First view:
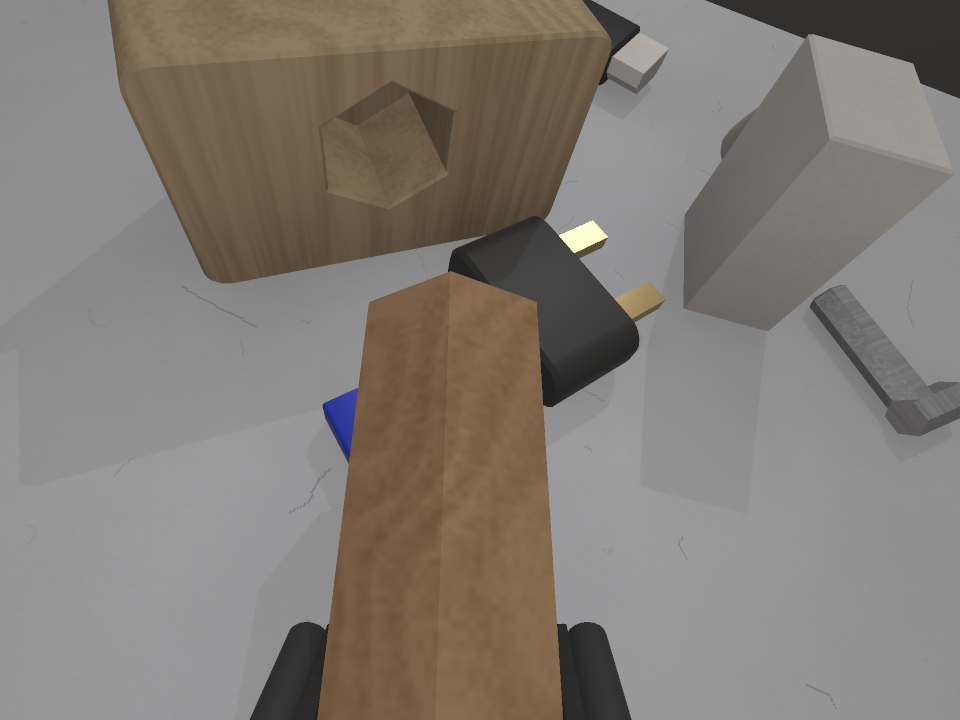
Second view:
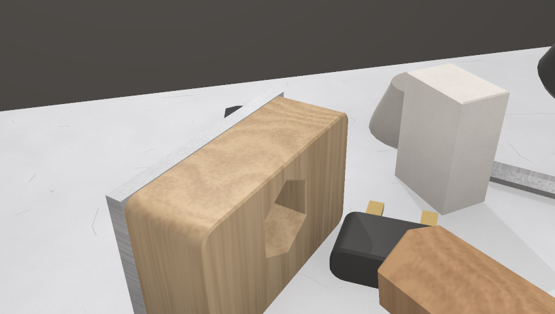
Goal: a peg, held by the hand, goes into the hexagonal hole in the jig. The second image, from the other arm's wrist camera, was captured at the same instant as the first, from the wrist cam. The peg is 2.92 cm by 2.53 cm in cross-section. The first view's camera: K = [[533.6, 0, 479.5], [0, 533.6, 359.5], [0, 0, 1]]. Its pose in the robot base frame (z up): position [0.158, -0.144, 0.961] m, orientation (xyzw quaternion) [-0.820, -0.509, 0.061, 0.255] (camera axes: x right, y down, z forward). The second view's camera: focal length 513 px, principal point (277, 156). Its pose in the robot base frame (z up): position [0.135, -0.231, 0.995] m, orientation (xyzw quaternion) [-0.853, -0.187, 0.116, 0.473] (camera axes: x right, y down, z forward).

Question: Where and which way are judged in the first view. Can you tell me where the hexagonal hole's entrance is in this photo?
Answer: (390, 152)
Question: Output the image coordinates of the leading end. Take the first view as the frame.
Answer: (454, 323)
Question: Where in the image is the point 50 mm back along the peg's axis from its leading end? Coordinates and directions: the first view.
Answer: (445, 680)
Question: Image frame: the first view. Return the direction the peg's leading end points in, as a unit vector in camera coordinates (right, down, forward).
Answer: [0.00, -0.87, 0.49]
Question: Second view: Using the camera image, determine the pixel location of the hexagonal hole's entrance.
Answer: (287, 217)
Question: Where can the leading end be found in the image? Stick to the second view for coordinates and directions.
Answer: (407, 262)
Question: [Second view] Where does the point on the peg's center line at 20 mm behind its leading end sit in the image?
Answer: (464, 304)
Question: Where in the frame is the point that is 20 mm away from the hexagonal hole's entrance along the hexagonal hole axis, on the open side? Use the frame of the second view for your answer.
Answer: (340, 237)
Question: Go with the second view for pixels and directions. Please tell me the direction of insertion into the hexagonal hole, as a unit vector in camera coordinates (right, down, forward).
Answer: [-0.84, -0.27, 0.47]
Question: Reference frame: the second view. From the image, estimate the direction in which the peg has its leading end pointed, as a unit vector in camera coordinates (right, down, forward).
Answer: [-0.58, -0.41, 0.70]
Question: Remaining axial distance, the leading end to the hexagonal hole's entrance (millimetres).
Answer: 43.0 mm
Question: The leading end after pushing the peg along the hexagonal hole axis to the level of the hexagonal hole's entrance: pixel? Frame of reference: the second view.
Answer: (283, 215)
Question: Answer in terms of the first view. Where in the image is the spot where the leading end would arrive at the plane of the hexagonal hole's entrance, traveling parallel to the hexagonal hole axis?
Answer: (380, 144)
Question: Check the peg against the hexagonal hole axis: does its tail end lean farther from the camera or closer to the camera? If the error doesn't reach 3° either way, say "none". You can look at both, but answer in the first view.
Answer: closer
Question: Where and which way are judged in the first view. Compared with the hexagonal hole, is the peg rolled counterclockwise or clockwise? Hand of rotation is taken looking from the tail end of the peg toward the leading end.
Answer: counterclockwise
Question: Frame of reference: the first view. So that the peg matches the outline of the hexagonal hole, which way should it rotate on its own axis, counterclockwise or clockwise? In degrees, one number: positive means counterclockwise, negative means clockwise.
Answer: -9
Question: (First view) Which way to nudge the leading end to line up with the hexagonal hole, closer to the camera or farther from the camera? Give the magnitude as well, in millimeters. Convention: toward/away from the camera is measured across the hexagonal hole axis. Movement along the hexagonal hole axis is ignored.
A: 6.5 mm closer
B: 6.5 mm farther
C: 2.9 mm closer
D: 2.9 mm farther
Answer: D
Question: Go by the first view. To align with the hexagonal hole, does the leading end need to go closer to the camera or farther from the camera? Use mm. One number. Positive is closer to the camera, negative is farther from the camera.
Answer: -2.9
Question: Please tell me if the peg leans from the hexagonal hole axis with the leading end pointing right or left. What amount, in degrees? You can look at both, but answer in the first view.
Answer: right, 20°
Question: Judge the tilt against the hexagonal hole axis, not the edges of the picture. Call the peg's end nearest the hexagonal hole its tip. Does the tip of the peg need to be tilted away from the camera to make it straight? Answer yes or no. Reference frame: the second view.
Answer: no
